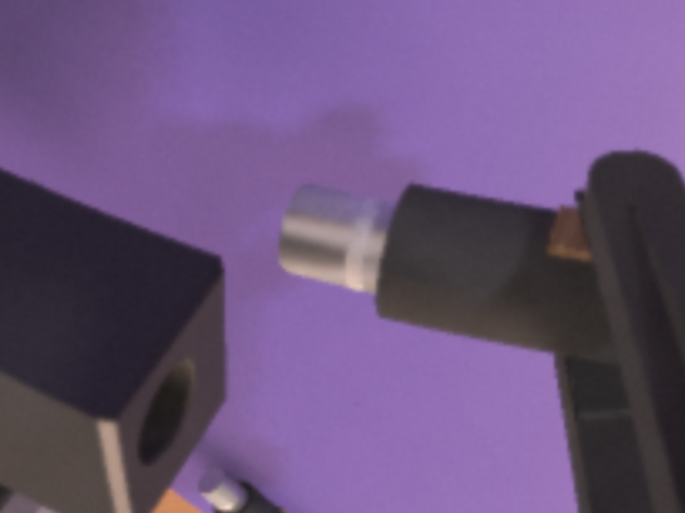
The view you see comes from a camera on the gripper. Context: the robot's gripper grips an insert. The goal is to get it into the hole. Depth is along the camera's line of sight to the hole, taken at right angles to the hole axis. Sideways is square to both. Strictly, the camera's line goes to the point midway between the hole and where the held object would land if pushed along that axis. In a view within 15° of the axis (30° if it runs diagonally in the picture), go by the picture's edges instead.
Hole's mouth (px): (167, 413)
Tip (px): (296, 226)
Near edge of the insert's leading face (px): (284, 217)
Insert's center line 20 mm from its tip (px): (469, 265)
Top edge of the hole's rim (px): (187, 362)
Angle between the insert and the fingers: 72°
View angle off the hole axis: 72°
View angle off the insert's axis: 72°

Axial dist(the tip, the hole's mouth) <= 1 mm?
Yes
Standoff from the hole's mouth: 1.0 mm
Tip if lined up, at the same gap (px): (177, 417)
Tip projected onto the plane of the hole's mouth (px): (288, 224)
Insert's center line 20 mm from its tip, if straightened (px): (467, 276)

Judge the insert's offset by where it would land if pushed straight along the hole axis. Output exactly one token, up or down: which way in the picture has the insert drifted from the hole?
up

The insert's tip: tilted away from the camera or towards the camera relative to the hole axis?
Away

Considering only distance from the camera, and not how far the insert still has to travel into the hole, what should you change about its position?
Move it closer to the camera

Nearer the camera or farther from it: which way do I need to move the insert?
Nearer the camera.
